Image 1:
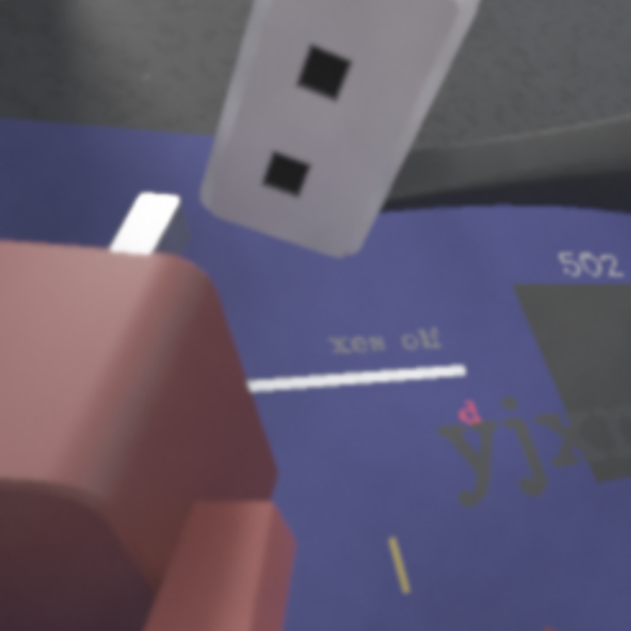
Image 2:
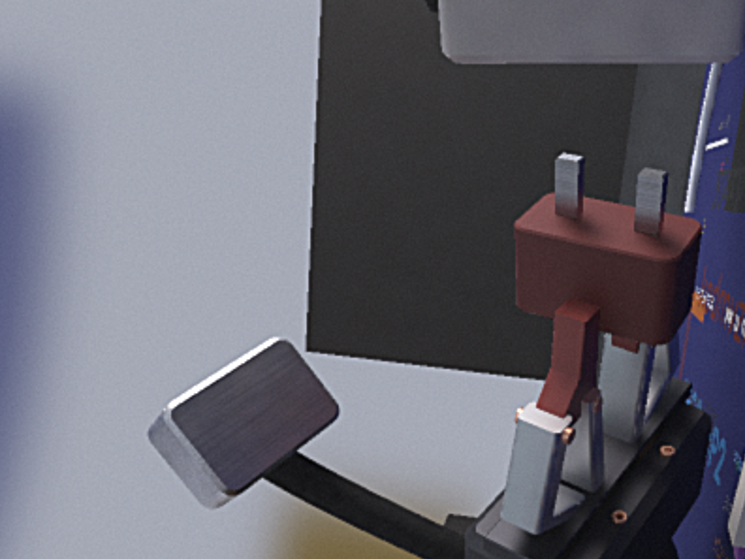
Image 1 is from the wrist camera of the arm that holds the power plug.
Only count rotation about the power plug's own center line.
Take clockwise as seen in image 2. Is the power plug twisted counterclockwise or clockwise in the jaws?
Counterclockwise
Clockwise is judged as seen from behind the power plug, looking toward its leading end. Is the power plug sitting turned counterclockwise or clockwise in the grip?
Clockwise
